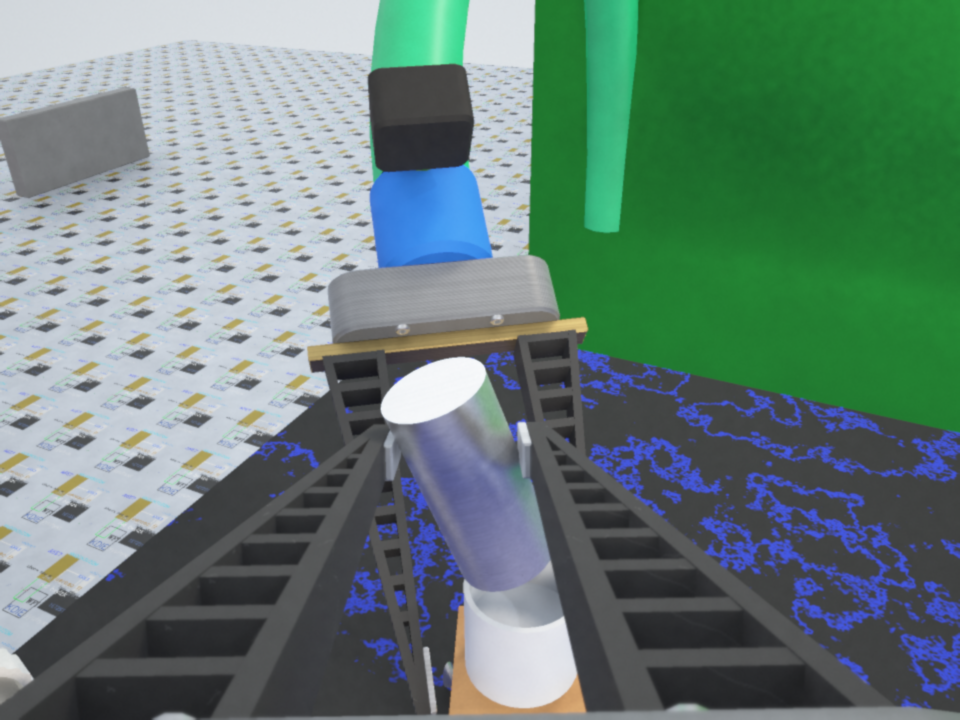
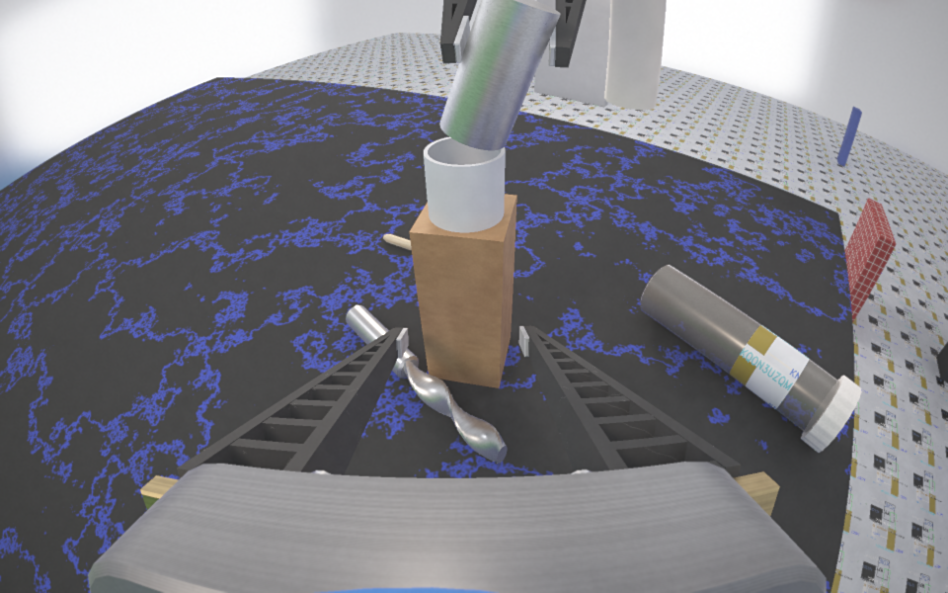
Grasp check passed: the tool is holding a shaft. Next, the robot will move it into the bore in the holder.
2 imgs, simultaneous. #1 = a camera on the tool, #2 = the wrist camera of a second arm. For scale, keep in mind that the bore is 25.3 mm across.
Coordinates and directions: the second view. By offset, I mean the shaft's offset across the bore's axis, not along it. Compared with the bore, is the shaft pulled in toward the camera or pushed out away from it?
Pulled in
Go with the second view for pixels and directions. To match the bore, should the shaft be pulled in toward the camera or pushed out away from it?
Pushed out
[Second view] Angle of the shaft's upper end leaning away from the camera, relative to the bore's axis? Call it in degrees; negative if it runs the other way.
-5
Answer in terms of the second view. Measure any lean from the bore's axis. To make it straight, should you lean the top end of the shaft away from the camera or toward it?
away
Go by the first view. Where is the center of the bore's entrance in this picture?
(523,585)
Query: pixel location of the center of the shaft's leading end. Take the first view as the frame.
(507,553)
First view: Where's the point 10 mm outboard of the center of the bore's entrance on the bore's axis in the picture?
(524,553)
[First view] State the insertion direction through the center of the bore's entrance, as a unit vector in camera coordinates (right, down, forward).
[0.01, 0.86, 0.51]
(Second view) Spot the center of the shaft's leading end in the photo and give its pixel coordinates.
(473,132)
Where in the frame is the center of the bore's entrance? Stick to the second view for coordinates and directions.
(464,149)
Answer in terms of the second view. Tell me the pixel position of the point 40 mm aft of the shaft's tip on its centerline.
(515,20)
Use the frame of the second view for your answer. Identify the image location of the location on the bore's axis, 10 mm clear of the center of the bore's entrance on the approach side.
(463,122)
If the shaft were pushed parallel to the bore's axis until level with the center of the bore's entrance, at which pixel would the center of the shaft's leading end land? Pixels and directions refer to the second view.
(473,153)
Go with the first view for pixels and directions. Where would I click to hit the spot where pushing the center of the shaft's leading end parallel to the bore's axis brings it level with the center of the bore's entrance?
(507,577)
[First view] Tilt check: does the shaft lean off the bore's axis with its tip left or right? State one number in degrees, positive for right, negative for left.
+20
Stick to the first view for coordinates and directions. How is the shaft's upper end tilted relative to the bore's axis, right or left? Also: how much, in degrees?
left, 20 deg
